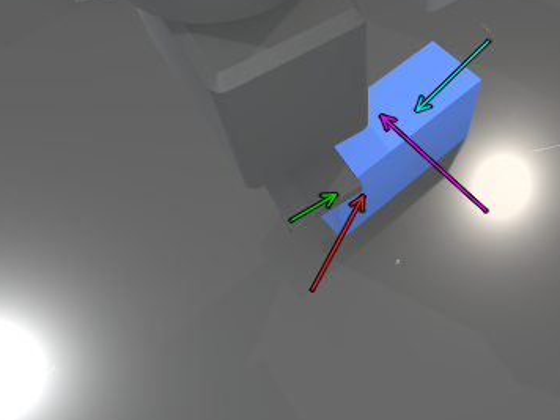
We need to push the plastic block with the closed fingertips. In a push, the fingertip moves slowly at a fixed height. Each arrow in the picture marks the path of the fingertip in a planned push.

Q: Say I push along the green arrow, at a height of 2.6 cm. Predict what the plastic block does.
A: It slides along with almost no turn.
